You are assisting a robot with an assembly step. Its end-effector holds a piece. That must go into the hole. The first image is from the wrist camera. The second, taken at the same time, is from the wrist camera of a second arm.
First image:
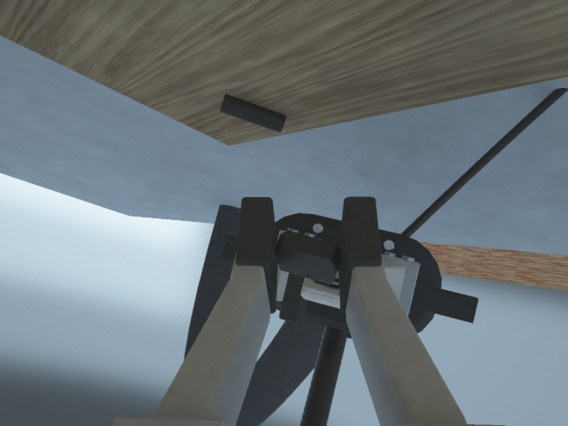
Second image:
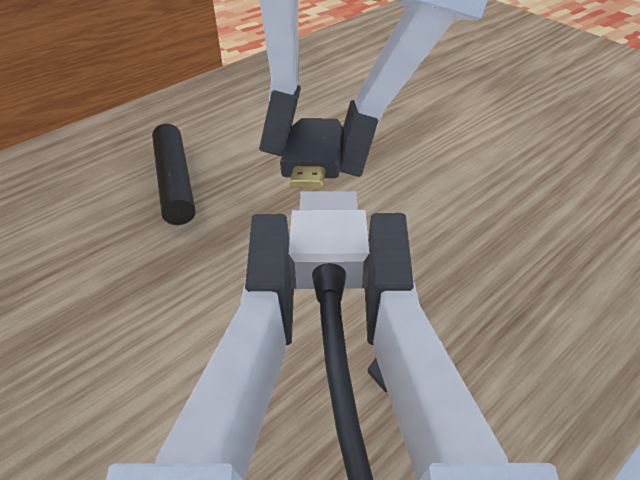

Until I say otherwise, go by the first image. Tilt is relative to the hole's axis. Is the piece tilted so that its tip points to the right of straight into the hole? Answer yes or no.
no

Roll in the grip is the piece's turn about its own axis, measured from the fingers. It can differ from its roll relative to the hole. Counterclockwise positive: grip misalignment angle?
-16°

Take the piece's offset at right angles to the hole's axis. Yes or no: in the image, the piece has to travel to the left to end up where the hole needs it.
No

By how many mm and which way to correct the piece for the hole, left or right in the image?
5.4 mm right

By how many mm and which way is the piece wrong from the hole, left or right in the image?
5.4 mm left

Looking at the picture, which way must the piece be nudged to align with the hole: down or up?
Down

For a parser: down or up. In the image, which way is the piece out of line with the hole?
up
